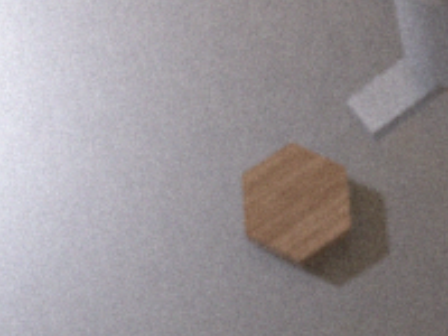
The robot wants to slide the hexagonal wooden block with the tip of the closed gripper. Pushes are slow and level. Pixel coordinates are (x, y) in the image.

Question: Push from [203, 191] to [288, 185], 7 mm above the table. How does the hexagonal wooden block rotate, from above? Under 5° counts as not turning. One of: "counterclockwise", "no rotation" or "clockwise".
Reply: clockwise
